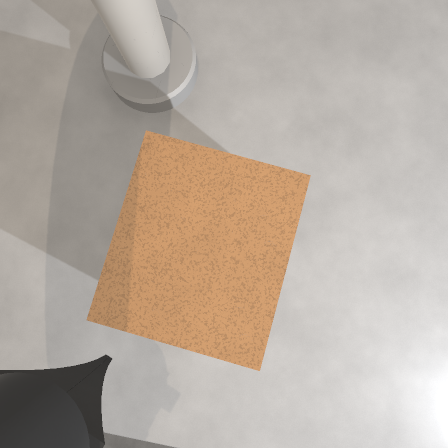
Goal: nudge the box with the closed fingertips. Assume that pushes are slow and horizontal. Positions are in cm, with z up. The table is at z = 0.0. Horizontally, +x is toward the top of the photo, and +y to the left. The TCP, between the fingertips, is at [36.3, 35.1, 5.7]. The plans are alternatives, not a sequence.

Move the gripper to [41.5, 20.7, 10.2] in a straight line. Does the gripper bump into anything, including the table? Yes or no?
Yes

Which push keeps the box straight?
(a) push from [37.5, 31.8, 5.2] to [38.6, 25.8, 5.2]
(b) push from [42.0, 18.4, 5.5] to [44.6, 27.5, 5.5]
(b)

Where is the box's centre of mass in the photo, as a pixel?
[205, 246]

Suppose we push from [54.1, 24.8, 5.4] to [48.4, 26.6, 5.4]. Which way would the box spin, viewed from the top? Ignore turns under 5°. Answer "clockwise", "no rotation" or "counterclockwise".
no rotation

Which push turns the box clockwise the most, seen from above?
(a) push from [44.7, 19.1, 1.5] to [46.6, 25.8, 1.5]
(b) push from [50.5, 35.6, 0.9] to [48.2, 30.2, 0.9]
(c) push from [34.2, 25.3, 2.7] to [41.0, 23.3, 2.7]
(b)
